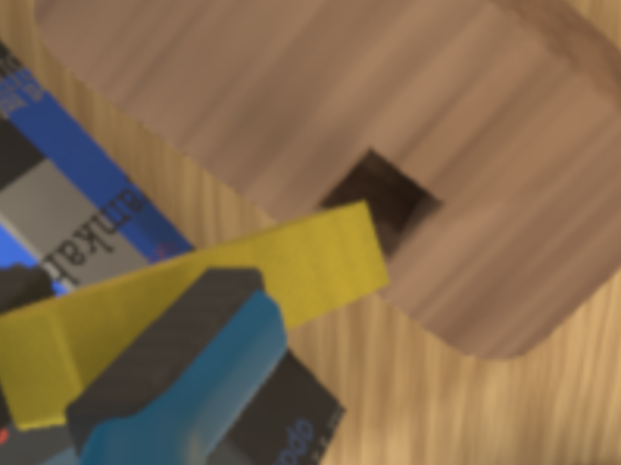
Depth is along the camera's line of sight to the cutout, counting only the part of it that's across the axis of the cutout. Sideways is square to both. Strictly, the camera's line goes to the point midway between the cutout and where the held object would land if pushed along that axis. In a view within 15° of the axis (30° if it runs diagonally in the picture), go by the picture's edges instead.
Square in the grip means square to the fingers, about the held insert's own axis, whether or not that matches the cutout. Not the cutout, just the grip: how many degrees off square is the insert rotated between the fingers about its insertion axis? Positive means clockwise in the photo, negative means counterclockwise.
-16°
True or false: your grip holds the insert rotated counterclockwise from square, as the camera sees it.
True
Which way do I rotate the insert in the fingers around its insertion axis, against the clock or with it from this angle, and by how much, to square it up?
With the clock, 16°
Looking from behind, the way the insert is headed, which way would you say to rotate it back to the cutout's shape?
Counterclockwise.
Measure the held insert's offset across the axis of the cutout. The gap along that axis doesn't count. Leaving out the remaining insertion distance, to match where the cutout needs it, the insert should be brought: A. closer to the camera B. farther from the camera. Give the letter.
A
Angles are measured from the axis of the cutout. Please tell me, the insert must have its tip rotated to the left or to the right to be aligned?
To the left.
